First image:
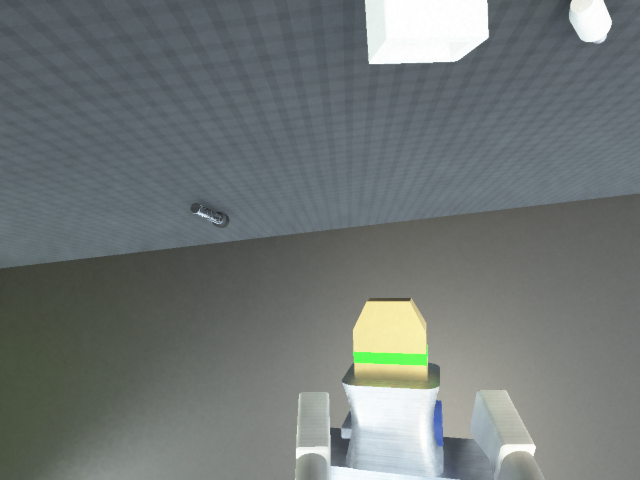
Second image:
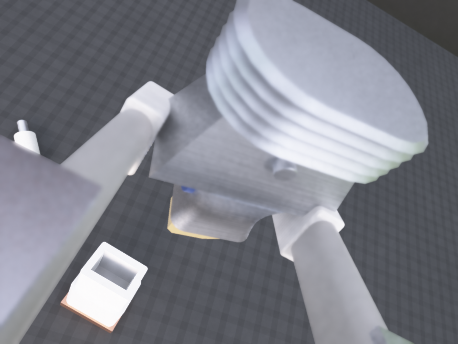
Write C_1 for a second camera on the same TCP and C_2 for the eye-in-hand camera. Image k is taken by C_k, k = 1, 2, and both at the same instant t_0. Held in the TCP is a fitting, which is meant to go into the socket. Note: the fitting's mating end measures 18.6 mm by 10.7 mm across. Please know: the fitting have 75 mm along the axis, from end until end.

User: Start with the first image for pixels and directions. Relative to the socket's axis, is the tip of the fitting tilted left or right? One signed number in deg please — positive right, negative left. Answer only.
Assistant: 1
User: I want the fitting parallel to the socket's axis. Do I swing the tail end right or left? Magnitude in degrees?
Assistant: 1° right
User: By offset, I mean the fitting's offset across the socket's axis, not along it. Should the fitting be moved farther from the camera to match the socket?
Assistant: Yes
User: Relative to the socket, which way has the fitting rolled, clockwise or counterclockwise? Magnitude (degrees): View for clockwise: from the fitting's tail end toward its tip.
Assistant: 23° counterclockwise
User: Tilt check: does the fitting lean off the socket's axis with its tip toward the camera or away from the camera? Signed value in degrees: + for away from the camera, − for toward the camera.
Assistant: 5
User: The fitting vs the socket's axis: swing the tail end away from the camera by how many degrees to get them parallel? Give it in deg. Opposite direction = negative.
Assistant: 5
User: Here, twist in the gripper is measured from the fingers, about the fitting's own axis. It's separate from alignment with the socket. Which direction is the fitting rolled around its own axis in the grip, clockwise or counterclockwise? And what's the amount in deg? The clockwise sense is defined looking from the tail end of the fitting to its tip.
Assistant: 15° counterclockwise
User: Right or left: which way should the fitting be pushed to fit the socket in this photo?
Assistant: It should be pushed to the right.
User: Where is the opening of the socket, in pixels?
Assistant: [425, 51]
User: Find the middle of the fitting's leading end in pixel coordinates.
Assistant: [389, 299]
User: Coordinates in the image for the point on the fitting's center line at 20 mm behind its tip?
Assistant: [392, 373]
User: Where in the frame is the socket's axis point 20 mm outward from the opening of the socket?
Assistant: [429, 127]
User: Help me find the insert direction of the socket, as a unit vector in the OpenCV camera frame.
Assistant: [-0.07, -0.99, -0.09]
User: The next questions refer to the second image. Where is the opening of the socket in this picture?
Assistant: [115, 269]
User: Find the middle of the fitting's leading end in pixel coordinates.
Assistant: [188, 226]
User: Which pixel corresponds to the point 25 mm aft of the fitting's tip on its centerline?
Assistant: [219, 194]
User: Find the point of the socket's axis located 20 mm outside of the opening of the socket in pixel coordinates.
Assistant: [125, 253]
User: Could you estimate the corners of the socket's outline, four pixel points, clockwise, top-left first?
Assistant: [105, 250], [139, 270], [126, 290], [90, 269]
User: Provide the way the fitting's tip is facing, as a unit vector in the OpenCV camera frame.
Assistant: [-0.46, 0.50, 0.73]
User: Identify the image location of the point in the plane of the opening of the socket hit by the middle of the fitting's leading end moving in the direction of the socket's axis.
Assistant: [139, 287]
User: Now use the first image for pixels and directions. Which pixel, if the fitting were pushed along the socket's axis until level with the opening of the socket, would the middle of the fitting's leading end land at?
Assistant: [374, 50]
